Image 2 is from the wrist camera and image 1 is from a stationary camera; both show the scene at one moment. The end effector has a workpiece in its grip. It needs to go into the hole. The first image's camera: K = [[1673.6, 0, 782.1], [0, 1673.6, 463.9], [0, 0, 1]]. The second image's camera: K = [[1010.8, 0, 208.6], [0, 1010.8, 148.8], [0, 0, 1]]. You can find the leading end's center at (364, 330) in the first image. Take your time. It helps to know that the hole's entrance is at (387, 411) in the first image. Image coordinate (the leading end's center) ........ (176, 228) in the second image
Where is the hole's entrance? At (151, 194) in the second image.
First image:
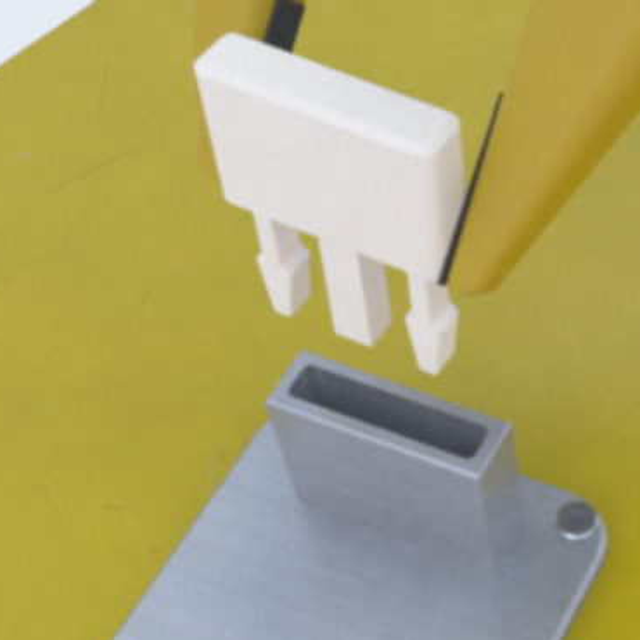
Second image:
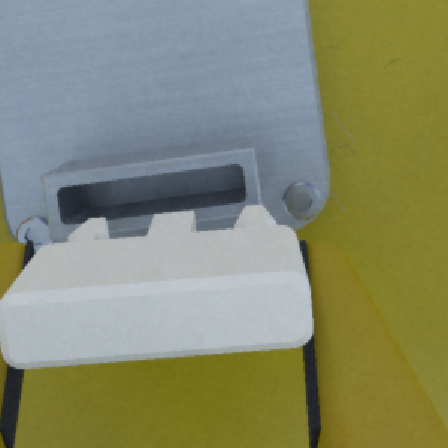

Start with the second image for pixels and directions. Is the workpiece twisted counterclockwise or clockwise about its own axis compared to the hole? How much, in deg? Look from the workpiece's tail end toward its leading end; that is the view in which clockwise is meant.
3 deg clockwise

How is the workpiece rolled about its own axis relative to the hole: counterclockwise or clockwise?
clockwise

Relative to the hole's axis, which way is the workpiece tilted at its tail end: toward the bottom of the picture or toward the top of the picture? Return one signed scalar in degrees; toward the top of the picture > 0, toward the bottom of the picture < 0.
-4

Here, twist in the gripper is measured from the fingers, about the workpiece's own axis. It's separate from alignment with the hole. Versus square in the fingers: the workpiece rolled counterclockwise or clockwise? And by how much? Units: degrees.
5 deg counterclockwise

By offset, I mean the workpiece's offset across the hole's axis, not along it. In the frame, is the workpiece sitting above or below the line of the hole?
Below

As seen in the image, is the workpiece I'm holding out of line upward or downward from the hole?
downward
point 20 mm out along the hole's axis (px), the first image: (365, 317)
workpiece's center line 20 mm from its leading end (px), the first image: (346, 219)
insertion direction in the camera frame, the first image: [-0.05, 0.56, 0.83]
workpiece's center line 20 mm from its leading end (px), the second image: (167, 267)
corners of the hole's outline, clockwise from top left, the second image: (55, 187), (242, 163), (247, 201), (61, 226)
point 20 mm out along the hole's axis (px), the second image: (138, 213)
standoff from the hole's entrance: 11.1 mm
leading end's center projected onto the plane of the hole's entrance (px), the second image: (180, 217)
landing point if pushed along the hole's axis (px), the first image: (376, 380)

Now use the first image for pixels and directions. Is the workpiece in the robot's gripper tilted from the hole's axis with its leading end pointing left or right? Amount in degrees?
3 deg left

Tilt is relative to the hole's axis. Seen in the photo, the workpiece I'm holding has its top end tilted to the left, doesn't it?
No
